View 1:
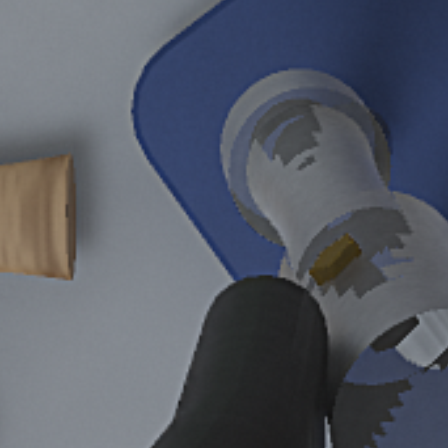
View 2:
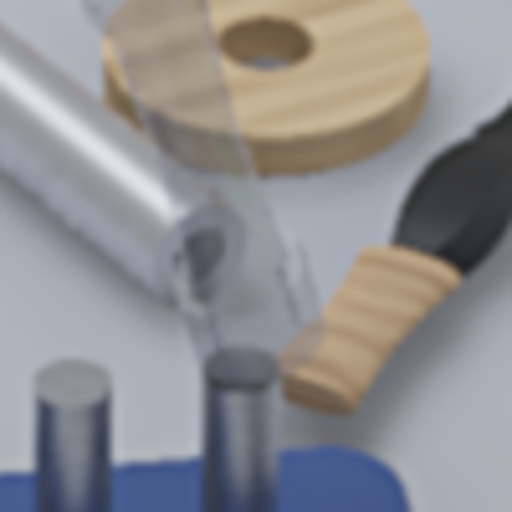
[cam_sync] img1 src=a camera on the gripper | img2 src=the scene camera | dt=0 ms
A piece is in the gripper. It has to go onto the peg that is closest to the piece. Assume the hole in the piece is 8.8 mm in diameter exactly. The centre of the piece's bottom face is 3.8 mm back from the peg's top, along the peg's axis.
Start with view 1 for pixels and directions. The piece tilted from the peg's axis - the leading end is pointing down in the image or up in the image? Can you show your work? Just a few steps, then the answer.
Leading end at (297, 146)
50 mm back along its center line: (373, 284)
If it were straight, that would be at (188, 191)
The difference has a component of 94.3 px down in the image
At about 14.58 px/mm, that's 94.3 / 14.58 = 6.5 mm
Its back end leans asin(6.5 / 50) = 7° that way, so its leading end points up in the image
Final answer: Up
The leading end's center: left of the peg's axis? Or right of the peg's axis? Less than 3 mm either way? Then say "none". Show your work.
Leading end at (297, 146), peg at (317, 160)
Gap along the axis ≈ 3.8 mm
Pushed straight on, it lands at (304, 143)
Its miss has a component of 13.0 px left
Scale that way ≈ 10.58 px/mm
Offset = 13.0 / 10.58 = 1.2 mm
Final answer: none
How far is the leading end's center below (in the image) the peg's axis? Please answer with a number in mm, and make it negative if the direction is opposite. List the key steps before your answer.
Leading end at (297, 146), peg at (317, 160)
Gap along the axis ≈ 3.8 mm
Pushed straight on, it lands at (304, 143)
Its miss has a component of 17.1 px up in the image
Scale that way ≈ 10.85 px/mm
Offset = 17.1 / 10.85 = 1.6 mm
Final answer: -1.6
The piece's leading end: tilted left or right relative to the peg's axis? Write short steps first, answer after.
Leading end at (297, 146)
50 mm back along its center line: (373, 284)
If it were straight, that would be at (188, 191)
The difference has a component of 180.7 px right
At about 14.12 px/mm, that's 180.7 / 14.12 = 12.8 mm
Its back end leans asin(12.8 / 50) = 15° that way, so its leading end points left
Final answer: Left
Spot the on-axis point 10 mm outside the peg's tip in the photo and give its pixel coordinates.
(300, 168)
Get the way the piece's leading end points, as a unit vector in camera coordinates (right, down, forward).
[-0.15, -0.01, 0.99]
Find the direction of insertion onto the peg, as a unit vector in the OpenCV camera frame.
[0.11, 0.12, 0.99]
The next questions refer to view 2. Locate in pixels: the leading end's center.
(259, 338)
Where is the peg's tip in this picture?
(240, 368)
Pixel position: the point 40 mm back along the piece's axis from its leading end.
(173, 68)
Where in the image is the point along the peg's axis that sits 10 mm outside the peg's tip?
(242, 292)
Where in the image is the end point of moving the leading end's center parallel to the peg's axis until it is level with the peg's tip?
(259, 367)
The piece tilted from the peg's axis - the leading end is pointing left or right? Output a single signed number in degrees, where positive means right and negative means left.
14
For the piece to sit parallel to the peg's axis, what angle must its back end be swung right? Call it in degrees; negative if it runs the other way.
14
